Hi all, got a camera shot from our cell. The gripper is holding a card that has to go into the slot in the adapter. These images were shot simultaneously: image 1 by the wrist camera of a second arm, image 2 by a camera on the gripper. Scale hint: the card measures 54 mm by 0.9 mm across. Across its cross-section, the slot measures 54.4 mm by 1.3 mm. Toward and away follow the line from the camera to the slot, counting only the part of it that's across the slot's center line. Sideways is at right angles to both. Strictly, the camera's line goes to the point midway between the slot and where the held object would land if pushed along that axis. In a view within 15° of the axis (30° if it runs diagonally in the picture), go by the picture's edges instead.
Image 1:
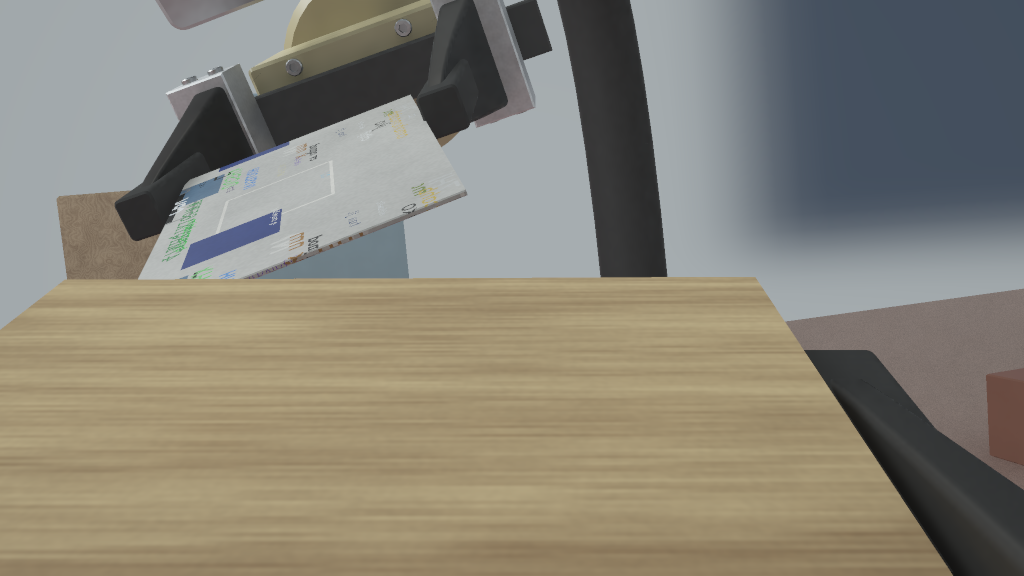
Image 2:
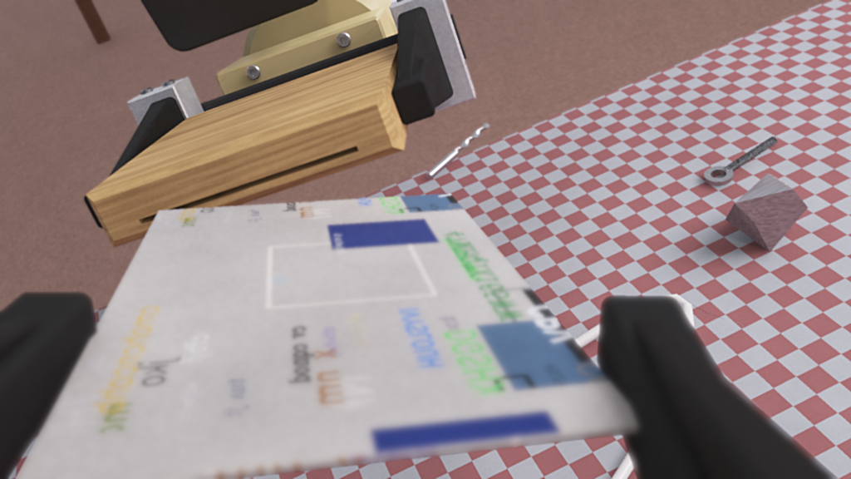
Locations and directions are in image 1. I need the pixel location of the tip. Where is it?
[292, 261]
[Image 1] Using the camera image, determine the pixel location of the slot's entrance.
[412, 354]
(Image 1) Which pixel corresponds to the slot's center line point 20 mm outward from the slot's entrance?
[428, 290]
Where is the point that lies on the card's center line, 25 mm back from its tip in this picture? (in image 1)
[295, 213]
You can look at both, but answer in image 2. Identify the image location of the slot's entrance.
[246, 186]
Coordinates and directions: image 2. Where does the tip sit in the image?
[309, 203]
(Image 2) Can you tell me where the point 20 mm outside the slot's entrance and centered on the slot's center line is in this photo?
[224, 215]
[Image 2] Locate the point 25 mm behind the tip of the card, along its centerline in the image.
[315, 244]
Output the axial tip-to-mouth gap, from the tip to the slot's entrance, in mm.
32
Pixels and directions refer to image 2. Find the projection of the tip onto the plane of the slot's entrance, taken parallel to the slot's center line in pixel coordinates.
[330, 157]
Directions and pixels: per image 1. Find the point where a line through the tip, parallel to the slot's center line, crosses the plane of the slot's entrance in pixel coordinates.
[228, 355]
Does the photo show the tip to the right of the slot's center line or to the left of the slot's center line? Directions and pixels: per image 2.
right
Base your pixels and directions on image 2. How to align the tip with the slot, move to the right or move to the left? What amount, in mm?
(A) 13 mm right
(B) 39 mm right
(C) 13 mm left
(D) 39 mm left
C
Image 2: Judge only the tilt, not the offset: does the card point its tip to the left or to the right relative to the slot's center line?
left
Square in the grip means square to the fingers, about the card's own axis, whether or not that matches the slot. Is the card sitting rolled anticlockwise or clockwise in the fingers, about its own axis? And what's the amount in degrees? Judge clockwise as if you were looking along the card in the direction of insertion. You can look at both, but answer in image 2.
0 degrees
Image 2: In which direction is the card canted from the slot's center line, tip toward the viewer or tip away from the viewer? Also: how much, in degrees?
9 degrees away
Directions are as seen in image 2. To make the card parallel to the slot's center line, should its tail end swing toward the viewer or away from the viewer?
away
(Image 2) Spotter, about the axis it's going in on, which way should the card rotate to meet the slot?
Counterclockwise
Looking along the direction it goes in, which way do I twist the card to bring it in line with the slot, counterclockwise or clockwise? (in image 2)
Twist it 19° counterclockwise.
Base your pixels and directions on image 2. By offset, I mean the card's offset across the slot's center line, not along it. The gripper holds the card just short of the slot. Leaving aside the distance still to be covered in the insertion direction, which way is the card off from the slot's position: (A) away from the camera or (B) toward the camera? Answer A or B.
B
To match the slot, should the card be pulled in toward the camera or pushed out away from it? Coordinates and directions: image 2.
Pushed out
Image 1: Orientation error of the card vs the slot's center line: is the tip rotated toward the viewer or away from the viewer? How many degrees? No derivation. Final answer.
5 degrees toward
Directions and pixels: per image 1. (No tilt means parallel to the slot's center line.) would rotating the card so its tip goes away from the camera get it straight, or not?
yes
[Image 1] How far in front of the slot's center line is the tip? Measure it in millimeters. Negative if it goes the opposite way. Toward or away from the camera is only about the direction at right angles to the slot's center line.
-9
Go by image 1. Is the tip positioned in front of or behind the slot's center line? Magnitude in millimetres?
9 mm behind
